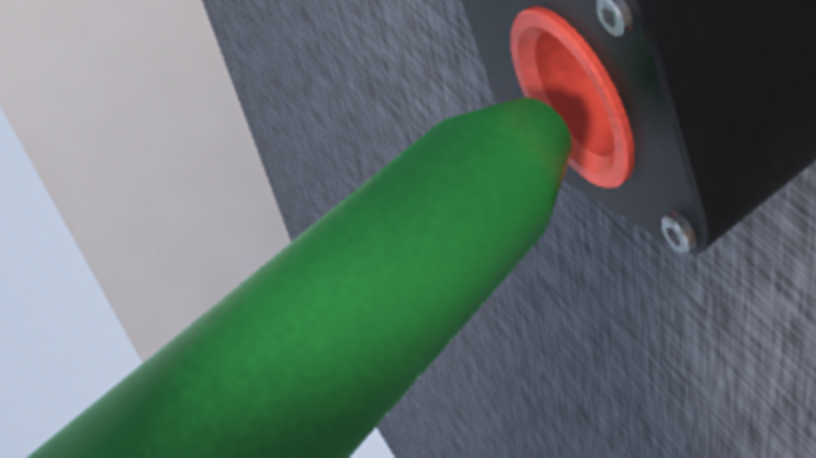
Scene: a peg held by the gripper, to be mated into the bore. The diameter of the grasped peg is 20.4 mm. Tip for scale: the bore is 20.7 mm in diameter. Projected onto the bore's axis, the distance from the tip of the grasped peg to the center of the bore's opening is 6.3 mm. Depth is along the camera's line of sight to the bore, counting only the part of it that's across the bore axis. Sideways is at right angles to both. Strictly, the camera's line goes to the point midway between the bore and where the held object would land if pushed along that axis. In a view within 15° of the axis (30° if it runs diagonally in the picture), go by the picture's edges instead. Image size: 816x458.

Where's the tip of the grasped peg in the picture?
(536, 134)
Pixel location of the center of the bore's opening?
(564, 100)
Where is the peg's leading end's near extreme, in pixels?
(560, 116)
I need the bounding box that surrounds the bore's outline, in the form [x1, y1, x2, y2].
[525, 38, 606, 163]
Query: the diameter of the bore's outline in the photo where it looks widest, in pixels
140
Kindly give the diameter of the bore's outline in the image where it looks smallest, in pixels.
53
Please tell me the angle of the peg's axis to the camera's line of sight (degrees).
47
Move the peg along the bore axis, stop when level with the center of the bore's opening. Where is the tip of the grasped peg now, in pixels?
(572, 112)
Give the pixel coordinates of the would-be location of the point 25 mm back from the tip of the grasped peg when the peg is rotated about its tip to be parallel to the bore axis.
(371, 235)
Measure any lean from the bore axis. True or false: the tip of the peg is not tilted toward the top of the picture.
False
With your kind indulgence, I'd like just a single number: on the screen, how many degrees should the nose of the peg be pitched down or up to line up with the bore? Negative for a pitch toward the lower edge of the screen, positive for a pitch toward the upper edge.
-9°
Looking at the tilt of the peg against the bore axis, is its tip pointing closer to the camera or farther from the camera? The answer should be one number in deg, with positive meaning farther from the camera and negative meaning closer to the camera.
24
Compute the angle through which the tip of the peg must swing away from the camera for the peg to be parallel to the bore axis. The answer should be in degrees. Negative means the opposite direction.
-24
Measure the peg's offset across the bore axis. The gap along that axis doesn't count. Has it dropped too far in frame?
Yes
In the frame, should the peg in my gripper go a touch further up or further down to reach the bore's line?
up
